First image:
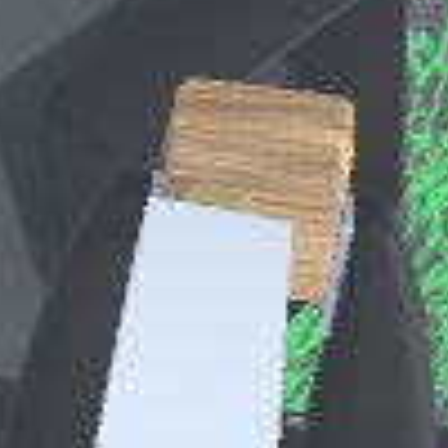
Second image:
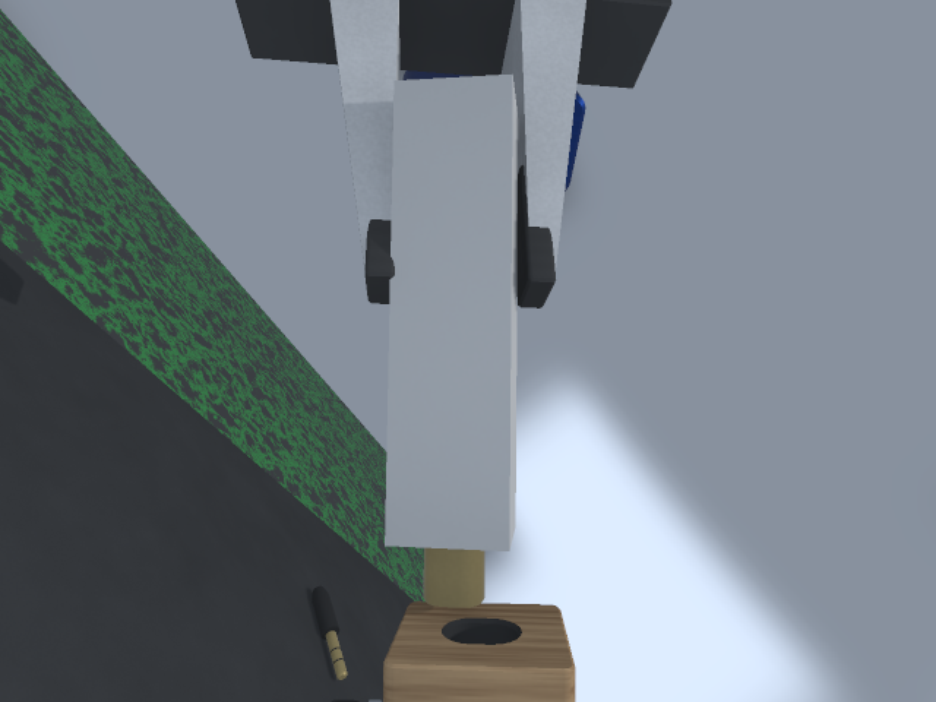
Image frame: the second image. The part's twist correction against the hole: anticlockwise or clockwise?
The twist correction is anticlockwise.
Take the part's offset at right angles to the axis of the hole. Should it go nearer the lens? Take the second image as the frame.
Yes
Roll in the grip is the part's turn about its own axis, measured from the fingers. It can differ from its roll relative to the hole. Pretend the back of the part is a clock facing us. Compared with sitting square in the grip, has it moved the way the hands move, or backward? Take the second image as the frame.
It has moved the way the hands move, 14°.
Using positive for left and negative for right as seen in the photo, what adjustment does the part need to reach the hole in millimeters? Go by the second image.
-4.5 mm
